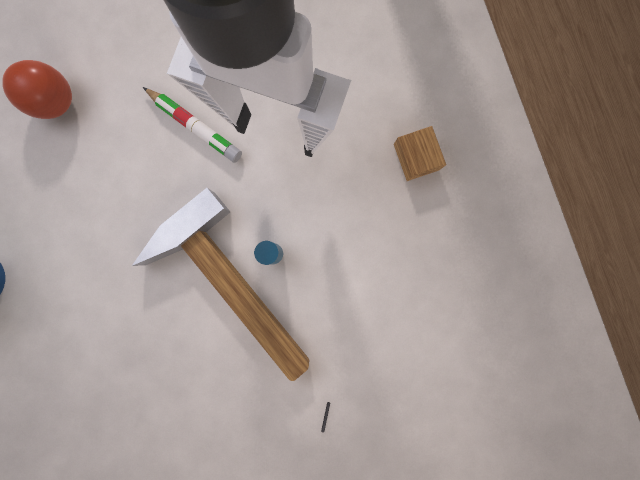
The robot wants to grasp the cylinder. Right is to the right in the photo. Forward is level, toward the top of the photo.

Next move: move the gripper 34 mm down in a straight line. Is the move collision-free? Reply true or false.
true
